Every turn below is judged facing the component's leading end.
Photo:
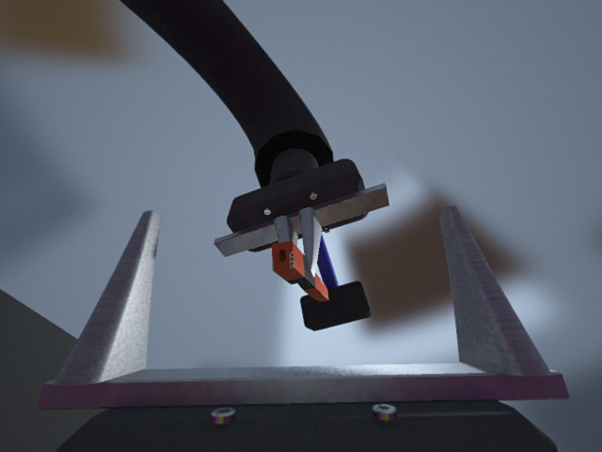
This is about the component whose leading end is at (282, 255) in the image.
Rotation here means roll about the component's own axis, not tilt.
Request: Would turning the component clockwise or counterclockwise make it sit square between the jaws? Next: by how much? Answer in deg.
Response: counterclockwise, 6°
